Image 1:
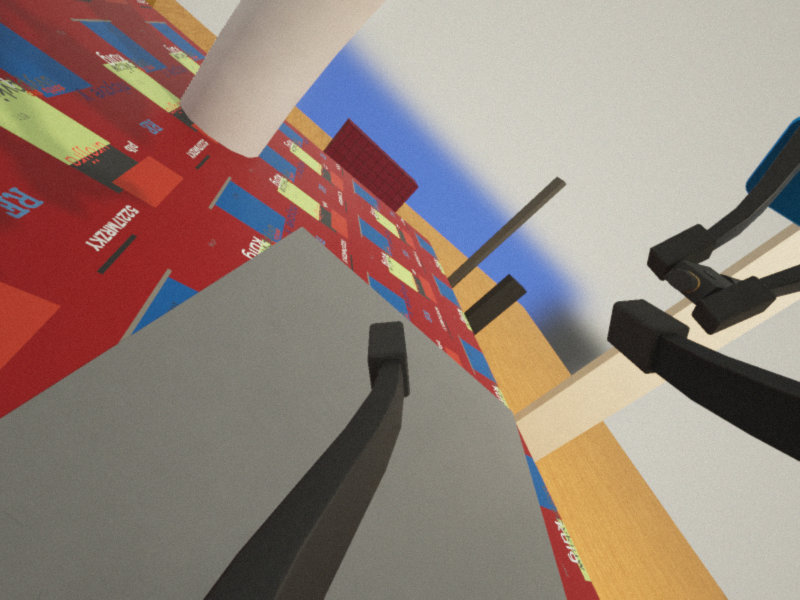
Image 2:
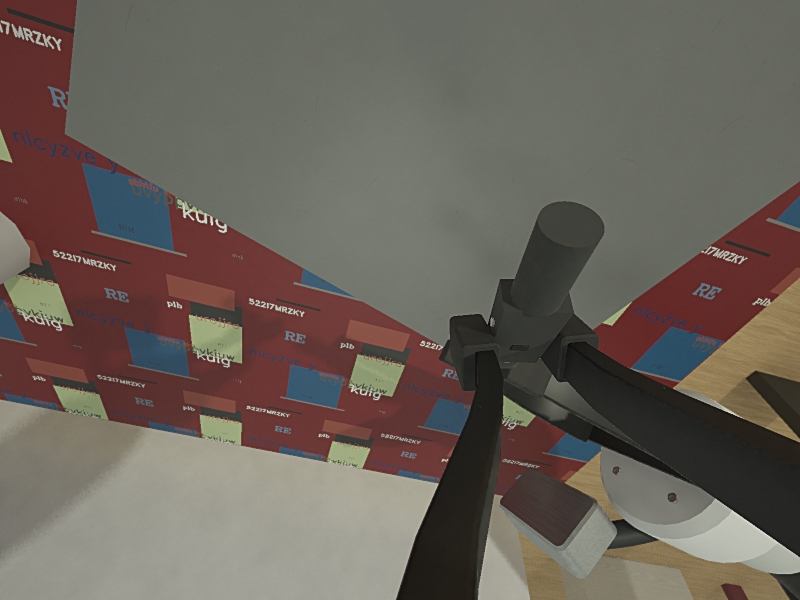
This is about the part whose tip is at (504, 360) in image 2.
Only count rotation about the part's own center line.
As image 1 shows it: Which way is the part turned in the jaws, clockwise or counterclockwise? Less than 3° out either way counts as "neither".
counterclockwise
